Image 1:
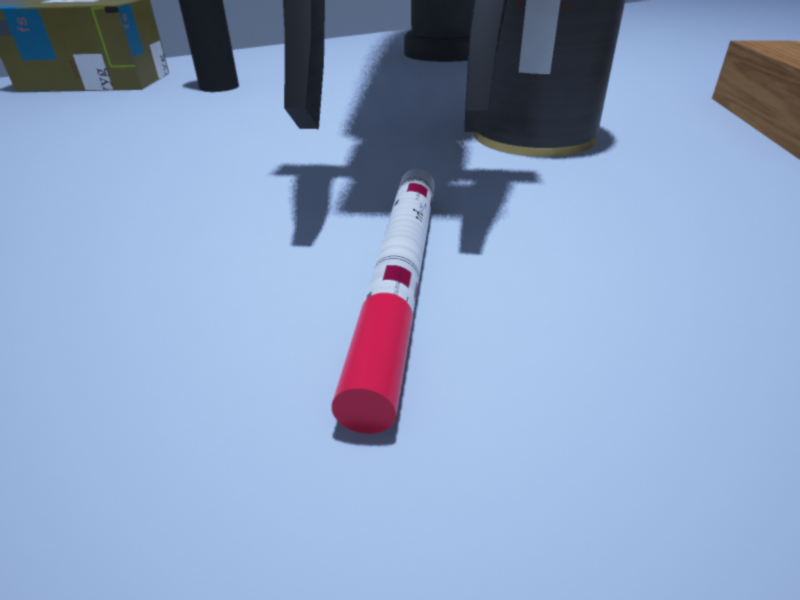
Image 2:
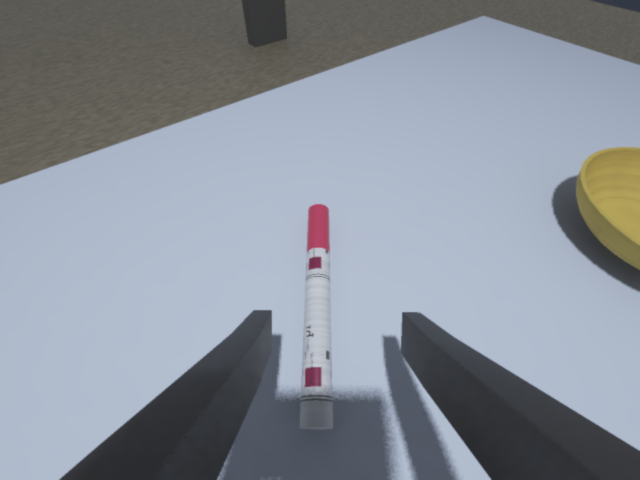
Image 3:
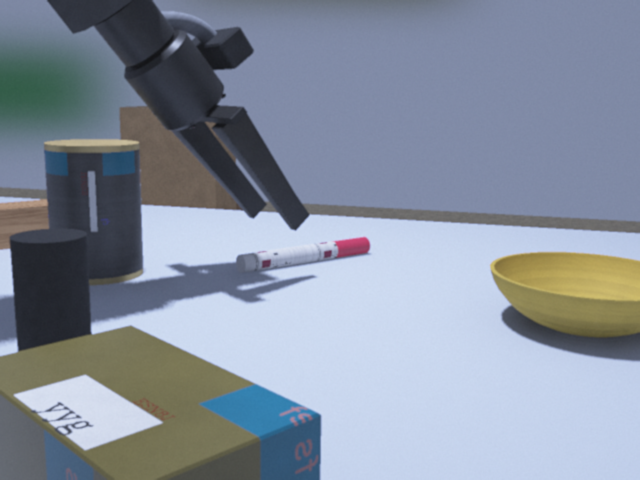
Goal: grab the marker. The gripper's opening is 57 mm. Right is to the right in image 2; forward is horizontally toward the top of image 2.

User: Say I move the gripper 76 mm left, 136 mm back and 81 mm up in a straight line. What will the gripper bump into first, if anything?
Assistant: The can
